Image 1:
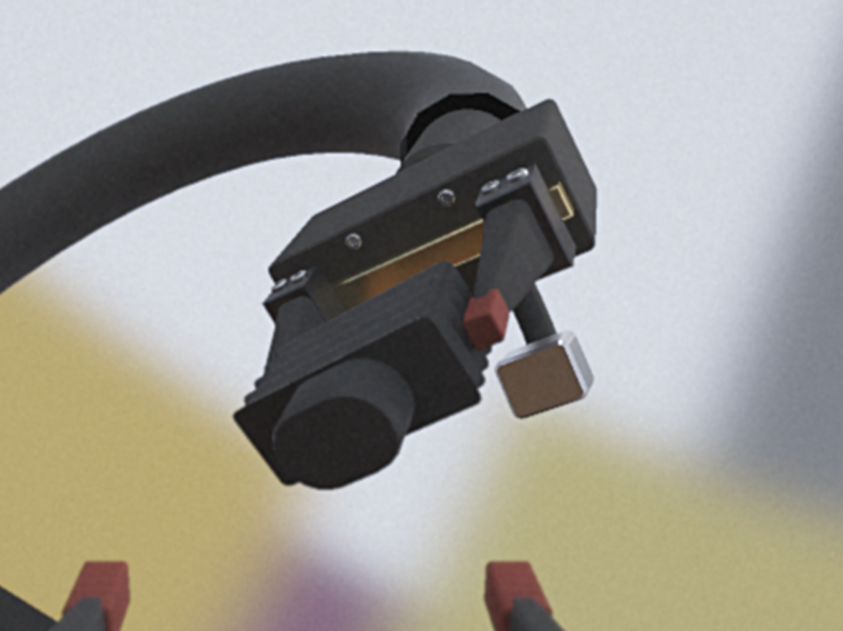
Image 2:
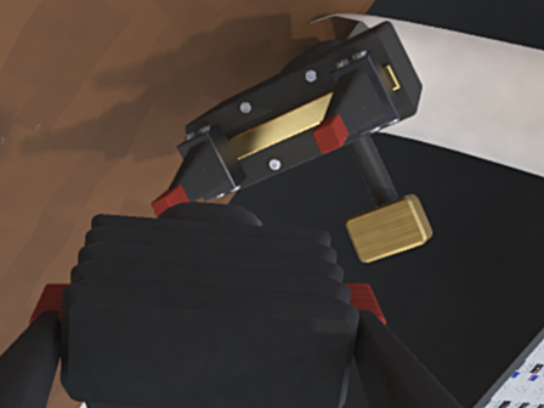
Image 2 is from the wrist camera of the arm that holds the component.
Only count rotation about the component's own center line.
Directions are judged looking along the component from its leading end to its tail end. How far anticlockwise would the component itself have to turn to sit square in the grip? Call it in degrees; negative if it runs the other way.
-5
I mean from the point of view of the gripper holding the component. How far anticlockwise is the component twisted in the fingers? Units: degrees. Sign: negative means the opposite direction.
-5
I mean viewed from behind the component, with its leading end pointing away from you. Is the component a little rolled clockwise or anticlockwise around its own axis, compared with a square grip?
clockwise
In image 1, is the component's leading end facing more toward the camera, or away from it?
toward
